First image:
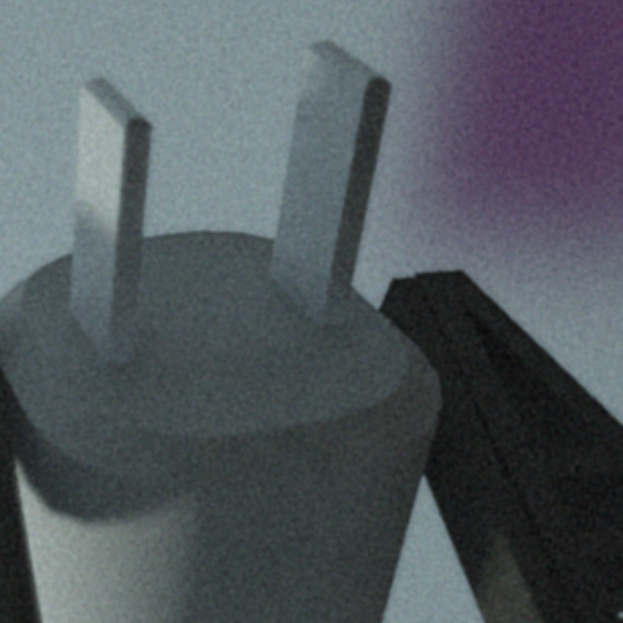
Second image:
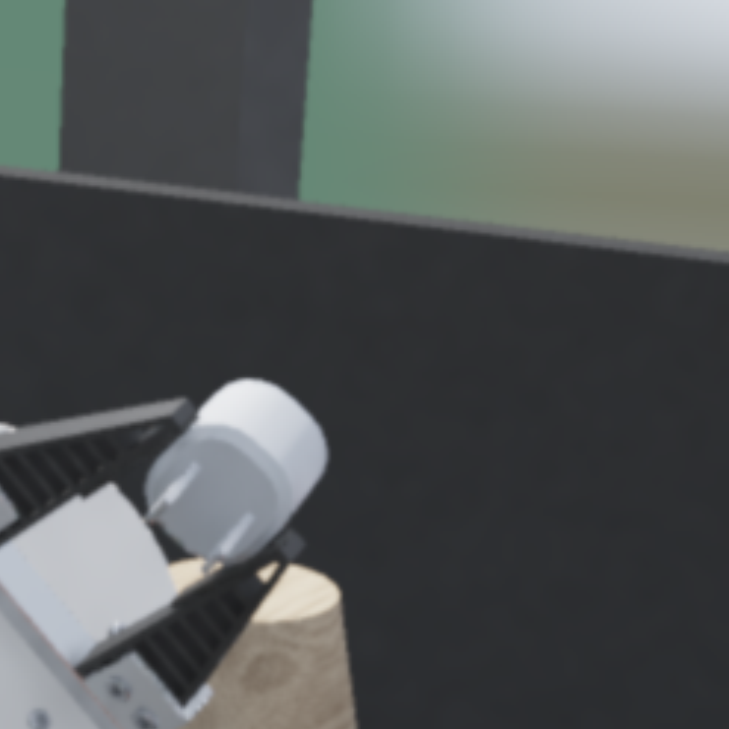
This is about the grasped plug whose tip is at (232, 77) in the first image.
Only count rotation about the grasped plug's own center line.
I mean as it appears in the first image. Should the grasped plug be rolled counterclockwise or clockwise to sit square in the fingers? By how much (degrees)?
clockwise, 9.0 degrees

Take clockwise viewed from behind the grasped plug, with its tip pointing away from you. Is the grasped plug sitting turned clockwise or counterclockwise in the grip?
clockwise

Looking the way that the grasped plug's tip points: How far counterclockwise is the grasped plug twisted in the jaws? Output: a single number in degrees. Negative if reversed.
-9.0

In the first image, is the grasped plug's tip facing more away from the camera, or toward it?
toward
